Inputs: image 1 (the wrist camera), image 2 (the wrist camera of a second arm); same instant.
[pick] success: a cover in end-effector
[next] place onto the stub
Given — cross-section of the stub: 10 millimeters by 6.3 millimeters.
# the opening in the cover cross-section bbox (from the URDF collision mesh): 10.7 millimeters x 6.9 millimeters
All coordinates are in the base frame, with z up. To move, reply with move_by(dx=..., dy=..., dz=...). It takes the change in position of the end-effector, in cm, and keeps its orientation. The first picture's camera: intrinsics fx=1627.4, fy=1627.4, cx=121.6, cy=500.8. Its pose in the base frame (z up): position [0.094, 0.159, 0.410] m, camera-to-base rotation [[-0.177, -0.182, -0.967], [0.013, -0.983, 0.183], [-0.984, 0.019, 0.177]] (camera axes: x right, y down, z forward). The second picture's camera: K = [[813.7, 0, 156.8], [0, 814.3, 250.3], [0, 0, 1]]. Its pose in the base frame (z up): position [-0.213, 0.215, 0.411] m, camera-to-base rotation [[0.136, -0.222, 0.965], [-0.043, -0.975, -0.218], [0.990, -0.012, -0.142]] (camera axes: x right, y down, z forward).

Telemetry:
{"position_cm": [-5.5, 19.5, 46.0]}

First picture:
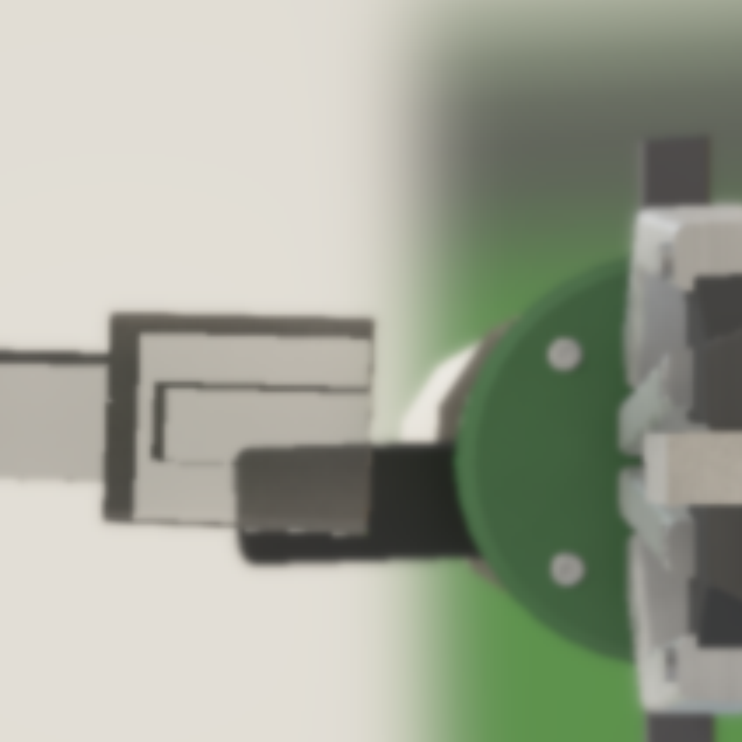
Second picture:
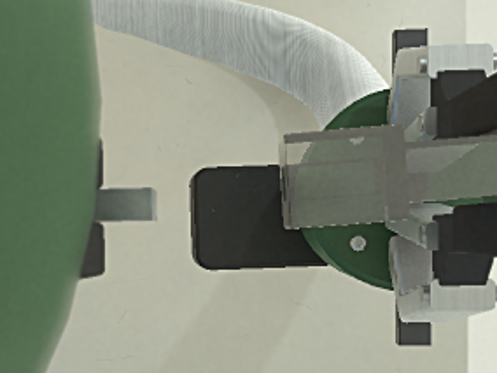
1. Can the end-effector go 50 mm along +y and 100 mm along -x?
move_by(dx=-10.0, dy=5.0, dz=0.0)
